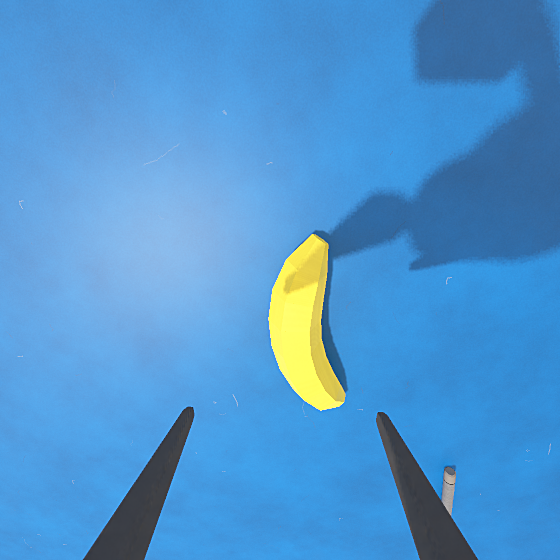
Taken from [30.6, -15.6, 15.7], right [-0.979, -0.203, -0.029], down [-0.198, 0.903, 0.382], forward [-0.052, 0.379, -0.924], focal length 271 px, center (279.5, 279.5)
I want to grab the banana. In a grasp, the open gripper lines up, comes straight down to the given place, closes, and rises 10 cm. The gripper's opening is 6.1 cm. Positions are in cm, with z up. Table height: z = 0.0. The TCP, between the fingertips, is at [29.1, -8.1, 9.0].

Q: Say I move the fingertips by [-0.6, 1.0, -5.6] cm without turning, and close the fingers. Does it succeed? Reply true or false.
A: false

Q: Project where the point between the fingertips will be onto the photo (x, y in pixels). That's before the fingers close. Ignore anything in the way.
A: [293, 343]
